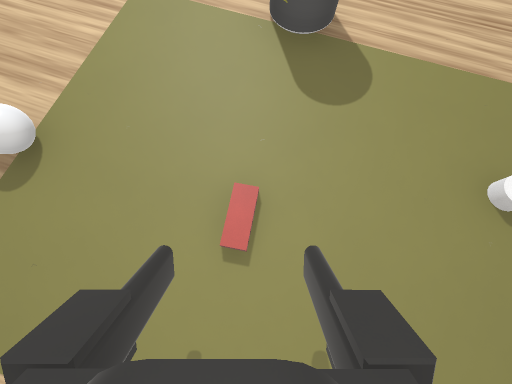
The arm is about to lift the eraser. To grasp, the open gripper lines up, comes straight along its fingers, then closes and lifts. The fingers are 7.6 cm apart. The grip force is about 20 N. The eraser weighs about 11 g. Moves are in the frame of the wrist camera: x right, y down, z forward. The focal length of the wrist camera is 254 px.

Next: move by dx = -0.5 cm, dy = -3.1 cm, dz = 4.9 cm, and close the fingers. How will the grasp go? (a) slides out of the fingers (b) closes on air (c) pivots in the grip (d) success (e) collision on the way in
b
